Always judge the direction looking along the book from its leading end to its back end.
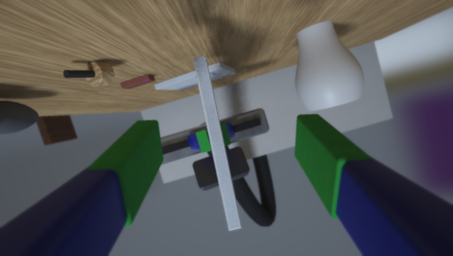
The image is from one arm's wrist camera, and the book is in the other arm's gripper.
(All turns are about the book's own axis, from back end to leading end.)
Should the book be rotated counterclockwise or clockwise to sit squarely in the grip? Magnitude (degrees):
counterclockwise, 4.9°
